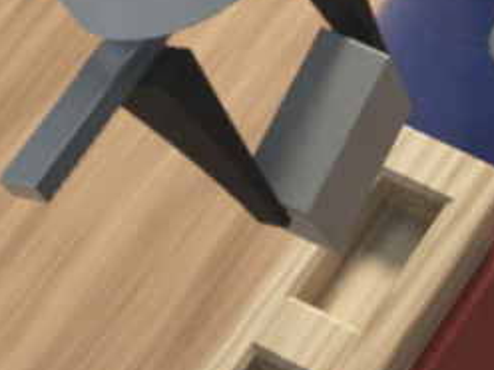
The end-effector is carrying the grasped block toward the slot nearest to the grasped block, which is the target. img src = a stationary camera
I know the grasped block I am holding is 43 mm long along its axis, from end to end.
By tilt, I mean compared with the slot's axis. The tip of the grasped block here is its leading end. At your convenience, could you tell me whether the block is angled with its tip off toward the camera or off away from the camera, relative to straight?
Away
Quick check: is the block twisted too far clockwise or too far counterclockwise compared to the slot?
counterclockwise
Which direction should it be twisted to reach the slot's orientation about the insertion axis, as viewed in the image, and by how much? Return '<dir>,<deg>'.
clockwise,3
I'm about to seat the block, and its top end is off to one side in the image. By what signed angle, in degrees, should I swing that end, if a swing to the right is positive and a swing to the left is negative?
6°
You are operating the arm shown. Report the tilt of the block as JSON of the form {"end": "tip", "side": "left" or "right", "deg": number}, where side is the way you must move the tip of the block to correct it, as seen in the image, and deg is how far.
{"end": "tip", "side": "left", "deg": 6}
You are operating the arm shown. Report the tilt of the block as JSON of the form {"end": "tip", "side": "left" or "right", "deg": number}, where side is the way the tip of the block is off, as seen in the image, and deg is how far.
{"end": "tip", "side": "right", "deg": 6}
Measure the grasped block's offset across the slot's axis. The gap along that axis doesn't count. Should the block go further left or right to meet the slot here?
right
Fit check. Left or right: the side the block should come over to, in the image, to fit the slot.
Right
